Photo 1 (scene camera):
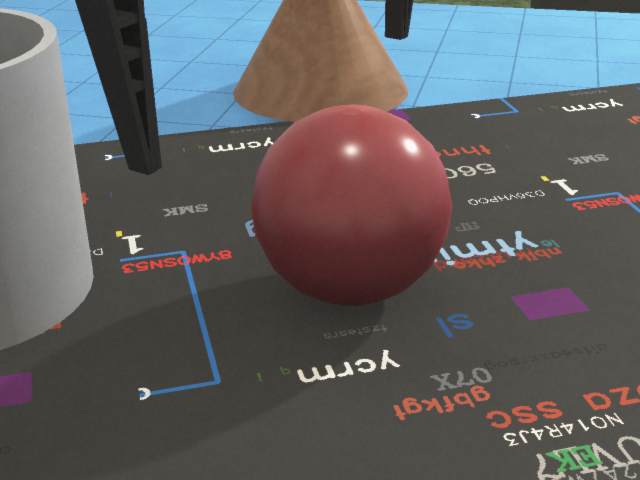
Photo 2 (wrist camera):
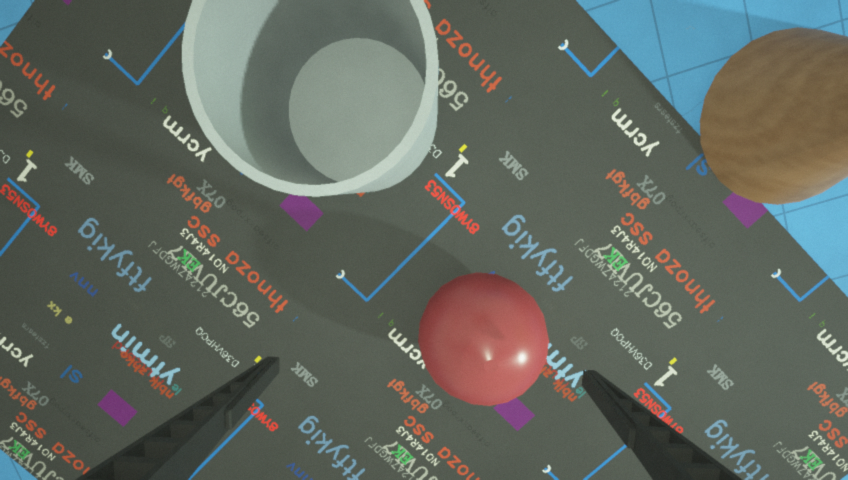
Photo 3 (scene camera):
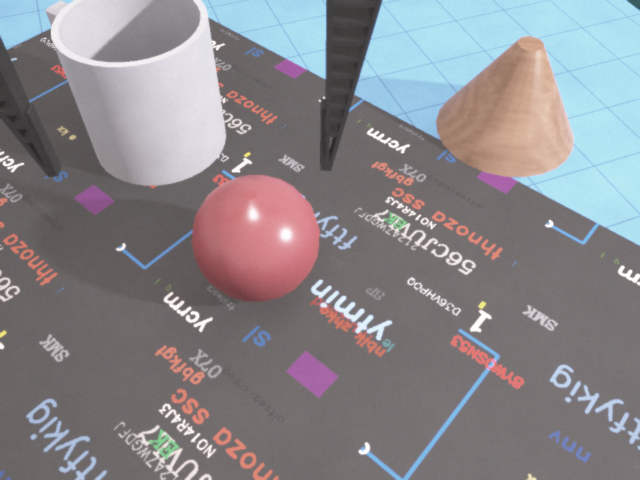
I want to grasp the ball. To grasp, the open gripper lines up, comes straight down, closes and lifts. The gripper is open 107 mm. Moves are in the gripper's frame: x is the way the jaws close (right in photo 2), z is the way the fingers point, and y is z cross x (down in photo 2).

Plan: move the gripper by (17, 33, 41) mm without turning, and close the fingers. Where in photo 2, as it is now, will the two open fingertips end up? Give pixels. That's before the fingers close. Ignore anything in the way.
(352, 391) and (579, 401)

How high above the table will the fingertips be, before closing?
30 mm

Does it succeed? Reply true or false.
false

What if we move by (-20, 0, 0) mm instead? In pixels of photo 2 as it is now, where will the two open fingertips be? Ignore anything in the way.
(223, 362) and (523, 374)

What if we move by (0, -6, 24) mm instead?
(302, 324) and (559, 334)
